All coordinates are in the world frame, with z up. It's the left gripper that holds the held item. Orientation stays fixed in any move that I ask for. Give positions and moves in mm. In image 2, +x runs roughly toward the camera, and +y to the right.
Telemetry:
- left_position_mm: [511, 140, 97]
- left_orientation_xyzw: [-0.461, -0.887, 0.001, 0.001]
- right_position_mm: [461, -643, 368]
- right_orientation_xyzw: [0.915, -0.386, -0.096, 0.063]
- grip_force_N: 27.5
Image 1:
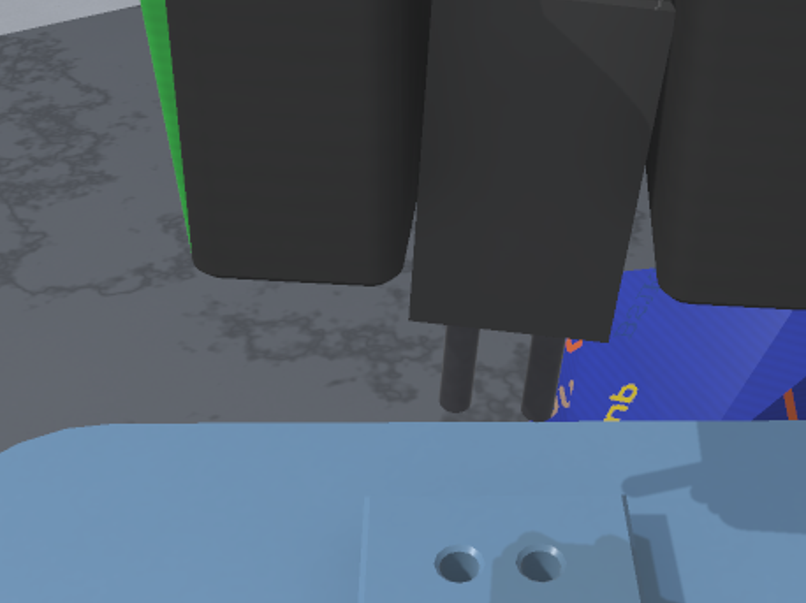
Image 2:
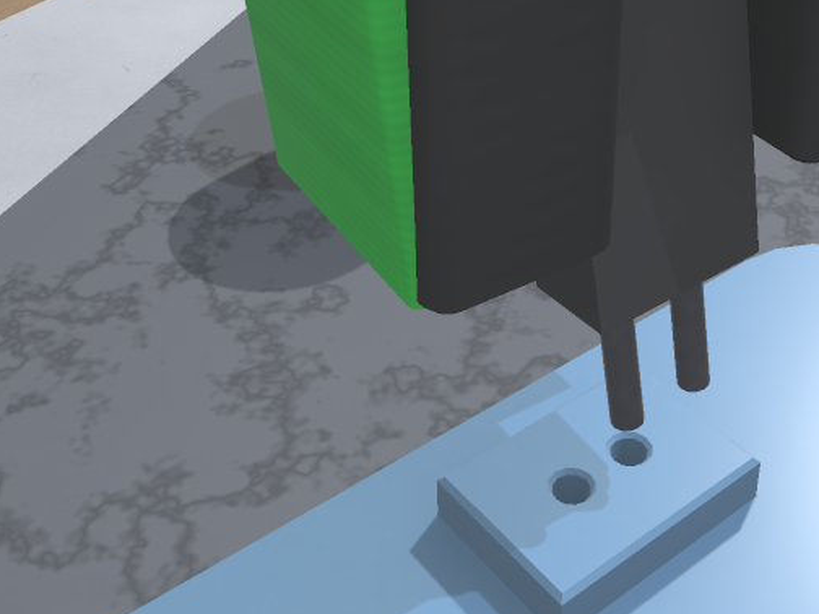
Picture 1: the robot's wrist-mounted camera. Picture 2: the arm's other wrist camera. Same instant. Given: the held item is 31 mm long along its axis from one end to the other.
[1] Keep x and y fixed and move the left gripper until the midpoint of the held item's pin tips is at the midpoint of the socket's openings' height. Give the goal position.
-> [511, 140, 88]
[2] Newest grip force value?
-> 27.5 N
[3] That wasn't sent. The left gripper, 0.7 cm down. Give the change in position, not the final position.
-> [0, 0, -7]
